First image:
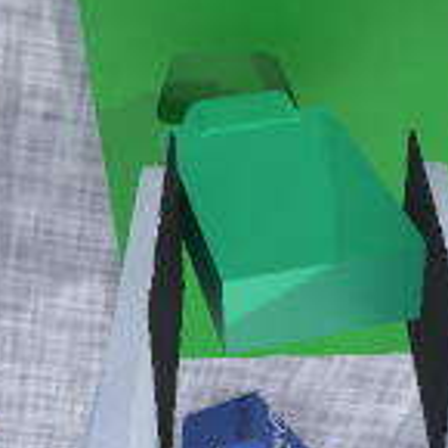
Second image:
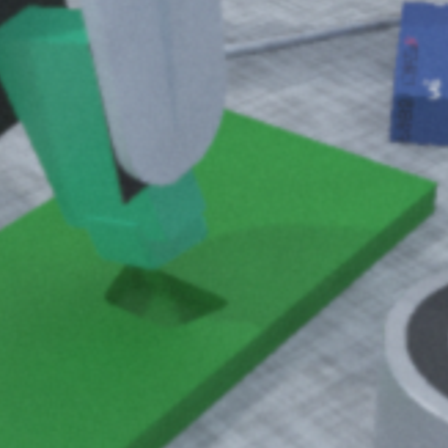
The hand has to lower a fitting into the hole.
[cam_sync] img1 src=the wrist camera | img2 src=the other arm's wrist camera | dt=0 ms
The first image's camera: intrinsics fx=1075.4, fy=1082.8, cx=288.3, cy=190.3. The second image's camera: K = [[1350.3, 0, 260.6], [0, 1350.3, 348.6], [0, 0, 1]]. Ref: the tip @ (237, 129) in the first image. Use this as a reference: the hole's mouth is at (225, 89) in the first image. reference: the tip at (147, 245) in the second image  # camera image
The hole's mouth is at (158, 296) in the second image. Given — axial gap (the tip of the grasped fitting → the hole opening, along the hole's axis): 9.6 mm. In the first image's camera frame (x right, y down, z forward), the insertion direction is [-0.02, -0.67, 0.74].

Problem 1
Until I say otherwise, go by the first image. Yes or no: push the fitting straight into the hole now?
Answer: No. Tilt the fitting's tail end 15° to the left and 11° further from the camera, pivoting on its tip. Twist it 2° anticlockwise, as seen from its tail end. Shift the fitting 0.002 m to the left. Then guide it straight in.
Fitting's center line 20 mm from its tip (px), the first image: (276, 204)
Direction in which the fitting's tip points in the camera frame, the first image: [-0.28, -0.51, 0.81]
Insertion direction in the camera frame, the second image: [-0.02, 0.79, 0.61]
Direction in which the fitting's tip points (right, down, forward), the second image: [0.29, 0.77, 0.57]
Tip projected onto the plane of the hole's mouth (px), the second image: (149, 293)
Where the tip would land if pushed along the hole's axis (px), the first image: (238, 88)

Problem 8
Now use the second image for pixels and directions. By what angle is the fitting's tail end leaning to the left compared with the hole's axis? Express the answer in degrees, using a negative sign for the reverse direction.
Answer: 18

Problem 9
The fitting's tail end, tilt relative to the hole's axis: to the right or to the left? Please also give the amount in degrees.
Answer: 18° left

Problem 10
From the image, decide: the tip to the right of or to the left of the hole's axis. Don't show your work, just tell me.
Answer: Left

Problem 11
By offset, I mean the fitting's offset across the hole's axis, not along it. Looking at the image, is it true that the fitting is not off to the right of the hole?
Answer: Yes
